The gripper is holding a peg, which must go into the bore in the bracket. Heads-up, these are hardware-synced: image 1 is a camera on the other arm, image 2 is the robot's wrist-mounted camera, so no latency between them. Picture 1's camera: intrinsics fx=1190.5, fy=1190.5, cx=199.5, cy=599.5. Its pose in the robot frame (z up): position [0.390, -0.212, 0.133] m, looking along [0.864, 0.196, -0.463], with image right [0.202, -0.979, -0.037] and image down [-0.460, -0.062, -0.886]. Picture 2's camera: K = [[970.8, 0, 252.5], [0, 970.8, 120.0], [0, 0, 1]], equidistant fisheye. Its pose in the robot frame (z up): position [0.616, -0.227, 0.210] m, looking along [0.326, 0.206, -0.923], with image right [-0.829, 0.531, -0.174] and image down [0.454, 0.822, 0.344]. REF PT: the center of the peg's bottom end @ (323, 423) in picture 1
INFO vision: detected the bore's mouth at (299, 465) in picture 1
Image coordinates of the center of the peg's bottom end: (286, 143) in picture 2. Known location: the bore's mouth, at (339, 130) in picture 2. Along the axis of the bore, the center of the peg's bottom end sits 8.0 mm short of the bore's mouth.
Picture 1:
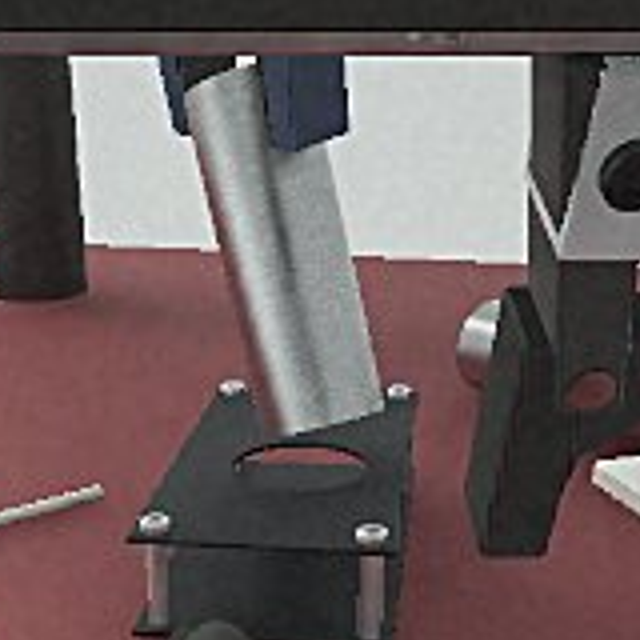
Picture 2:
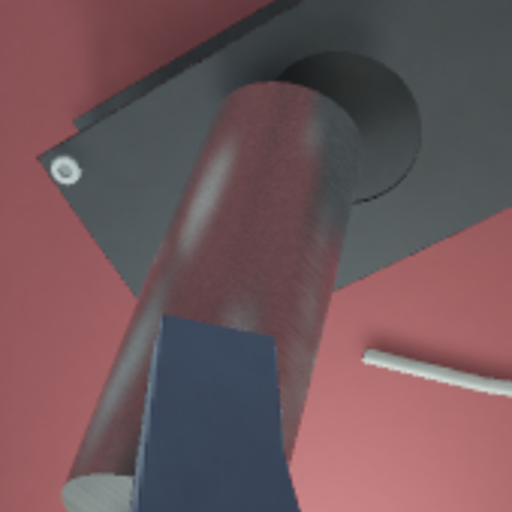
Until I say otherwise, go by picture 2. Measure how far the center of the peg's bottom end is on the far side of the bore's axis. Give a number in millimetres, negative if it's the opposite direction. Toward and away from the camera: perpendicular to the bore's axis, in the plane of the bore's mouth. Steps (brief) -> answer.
Picture 2: tip at (286, 143), bore at (339, 130)
Picture 1: tip at (323, 423), bore at (299, 465)
Let g be the gap along the axis, d the offset away from picture 2's camera, and s the offset to the right in picture 2
s ≈ -9.4 mm
In picture 2 it looks 5.2 mm out along the axis: 0.36 g + 0.93 d + 0.06 s = 5.2
In picture 1 it looks 10.3 mm out along the axis: 0.93 g + 0.3 d - 0.21 s = 10.3
Solving: g = 7.9 mm, d = 3.1 mm
Final answer: 3.1
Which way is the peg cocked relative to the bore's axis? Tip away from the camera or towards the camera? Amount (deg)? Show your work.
If it were straight, the peg would be seen about 23° from end-on
It's seen about 45° from end-on
Its tail end leans 45 - 23 = 22° away from the camera, so its tip points towards the camera
Final answer: 22 degrees towards
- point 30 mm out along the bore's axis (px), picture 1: (299, 346)
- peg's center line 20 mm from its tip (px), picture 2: (262, 216)
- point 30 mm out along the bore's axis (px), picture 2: (323, 190)
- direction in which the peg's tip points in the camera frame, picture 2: [0.24, -0.65, 0.72]
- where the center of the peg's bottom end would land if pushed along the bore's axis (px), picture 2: (291, 129)
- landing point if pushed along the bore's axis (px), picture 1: (323, 453)
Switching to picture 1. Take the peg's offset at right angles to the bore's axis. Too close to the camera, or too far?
Too far.
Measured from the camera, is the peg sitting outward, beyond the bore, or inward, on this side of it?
Outward
